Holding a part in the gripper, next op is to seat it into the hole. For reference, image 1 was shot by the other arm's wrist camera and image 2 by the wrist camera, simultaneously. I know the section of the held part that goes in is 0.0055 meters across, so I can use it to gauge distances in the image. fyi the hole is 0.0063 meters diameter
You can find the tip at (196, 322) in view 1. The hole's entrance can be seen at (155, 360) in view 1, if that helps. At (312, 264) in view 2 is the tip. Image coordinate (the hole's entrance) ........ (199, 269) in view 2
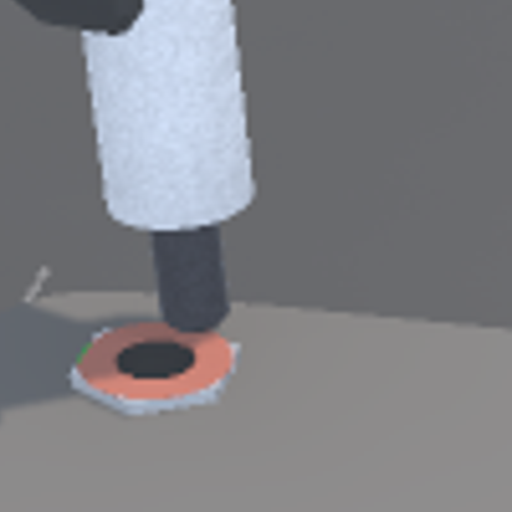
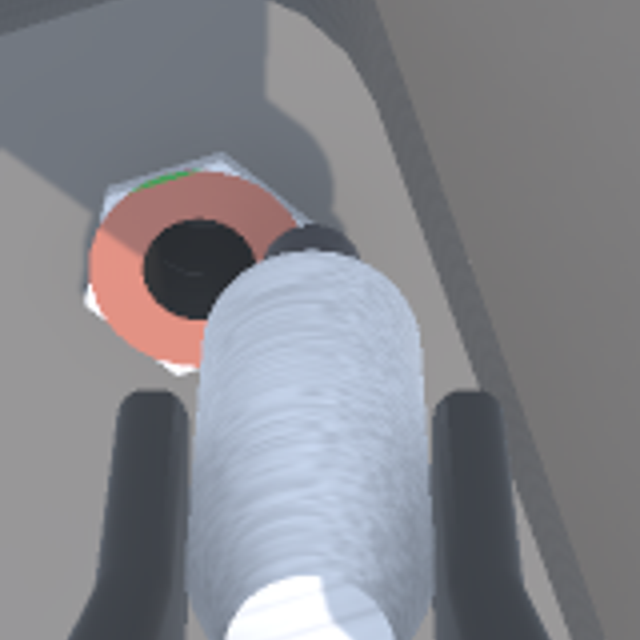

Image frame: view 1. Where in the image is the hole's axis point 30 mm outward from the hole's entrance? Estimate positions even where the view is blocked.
(131, 7)

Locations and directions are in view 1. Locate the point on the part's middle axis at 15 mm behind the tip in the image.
(174, 151)

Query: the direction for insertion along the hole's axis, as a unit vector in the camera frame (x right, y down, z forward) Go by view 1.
[-0.04, 0.86, 0.51]

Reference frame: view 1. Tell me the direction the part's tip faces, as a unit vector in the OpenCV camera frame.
[0.03, 0.87, 0.49]

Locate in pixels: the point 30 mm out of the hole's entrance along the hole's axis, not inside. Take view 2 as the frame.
(179, 577)

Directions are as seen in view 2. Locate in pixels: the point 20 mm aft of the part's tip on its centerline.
(311, 432)

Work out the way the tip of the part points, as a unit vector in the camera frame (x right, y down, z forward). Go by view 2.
[0.00, -0.26, 0.97]

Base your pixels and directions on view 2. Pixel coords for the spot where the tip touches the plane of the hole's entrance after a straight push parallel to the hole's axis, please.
(312, 262)

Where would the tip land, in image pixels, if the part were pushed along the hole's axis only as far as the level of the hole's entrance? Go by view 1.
(196, 325)

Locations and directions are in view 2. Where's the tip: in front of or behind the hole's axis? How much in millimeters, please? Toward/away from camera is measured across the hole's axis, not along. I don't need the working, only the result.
In front, 1 mm

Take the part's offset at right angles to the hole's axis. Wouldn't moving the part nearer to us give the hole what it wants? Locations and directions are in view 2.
No

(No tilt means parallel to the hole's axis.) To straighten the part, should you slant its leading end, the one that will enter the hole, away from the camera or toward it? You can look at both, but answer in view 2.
toward

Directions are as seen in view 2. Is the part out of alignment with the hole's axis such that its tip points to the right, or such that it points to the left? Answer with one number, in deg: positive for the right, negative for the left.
0

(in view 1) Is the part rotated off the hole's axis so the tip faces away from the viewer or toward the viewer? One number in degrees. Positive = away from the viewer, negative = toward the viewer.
-2

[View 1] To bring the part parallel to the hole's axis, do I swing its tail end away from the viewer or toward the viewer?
Toward

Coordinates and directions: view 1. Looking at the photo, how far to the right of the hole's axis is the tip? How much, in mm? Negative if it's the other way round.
3

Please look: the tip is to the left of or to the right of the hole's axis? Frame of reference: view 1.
Right
